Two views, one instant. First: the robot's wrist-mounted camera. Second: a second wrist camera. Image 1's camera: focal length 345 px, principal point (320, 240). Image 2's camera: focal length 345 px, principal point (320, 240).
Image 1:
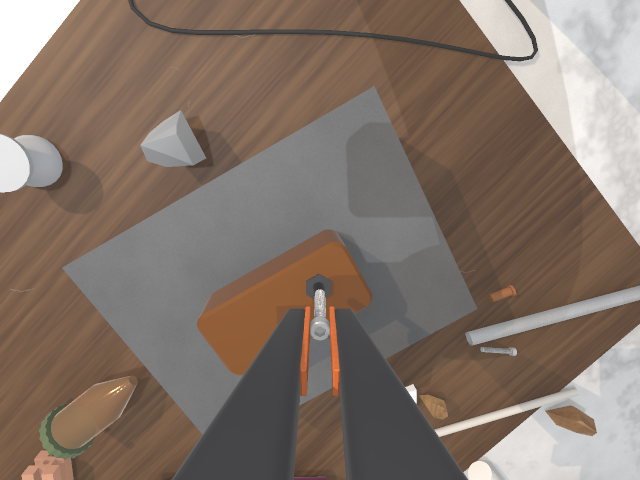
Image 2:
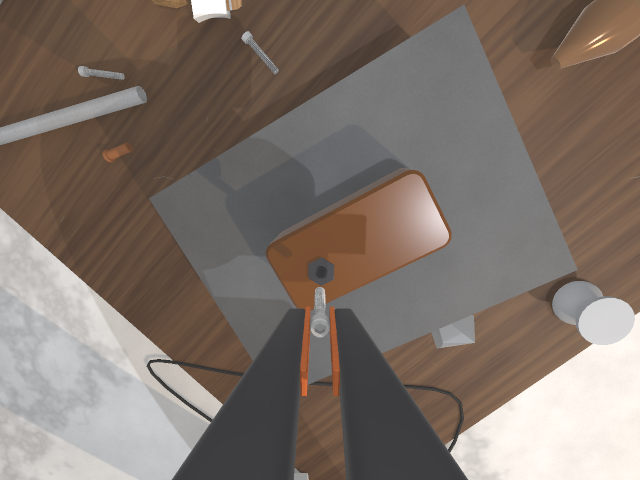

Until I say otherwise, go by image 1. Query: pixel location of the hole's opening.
(318, 288)
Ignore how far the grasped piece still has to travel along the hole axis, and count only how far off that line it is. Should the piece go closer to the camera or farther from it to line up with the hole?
Farther
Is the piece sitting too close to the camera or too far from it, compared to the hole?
Too close
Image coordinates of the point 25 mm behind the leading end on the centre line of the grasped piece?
(319, 326)
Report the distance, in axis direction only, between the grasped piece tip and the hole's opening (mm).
13.0 mm
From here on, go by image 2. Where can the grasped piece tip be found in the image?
(320, 291)
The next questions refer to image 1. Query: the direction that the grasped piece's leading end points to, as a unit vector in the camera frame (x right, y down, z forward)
[0.00, -0.25, 0.97]
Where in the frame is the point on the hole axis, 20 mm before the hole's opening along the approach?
(324, 309)
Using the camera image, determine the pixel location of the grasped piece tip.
(319, 293)
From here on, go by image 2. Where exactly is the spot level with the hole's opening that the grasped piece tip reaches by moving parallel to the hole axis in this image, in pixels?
(323, 279)
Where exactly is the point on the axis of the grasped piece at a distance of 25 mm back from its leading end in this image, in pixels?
(320, 323)
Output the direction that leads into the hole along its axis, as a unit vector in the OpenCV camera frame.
[0.10, -0.24, 0.97]
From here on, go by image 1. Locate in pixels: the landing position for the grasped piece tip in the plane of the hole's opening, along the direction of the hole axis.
(316, 281)
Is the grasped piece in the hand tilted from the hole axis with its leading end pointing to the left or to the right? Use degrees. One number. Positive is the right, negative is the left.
5
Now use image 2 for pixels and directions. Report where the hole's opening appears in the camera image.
(321, 272)
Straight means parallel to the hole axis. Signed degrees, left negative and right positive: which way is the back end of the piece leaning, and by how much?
+6°
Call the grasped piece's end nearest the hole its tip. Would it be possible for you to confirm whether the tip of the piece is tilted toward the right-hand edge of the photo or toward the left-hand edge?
It is tilted toward the left-hand edge.
